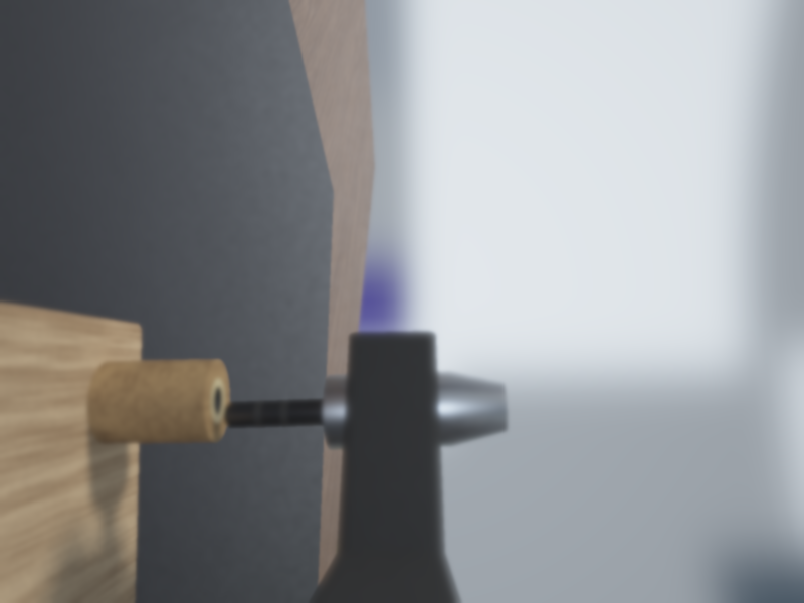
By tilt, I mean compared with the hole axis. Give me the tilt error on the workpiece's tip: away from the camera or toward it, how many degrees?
Away from the camera, 3°
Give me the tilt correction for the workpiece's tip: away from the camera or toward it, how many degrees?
Toward the camera, 3°
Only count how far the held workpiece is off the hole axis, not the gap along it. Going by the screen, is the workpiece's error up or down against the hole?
The error is down on the screen.
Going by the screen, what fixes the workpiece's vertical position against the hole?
Bring it higher
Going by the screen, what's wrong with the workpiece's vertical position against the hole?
It's low
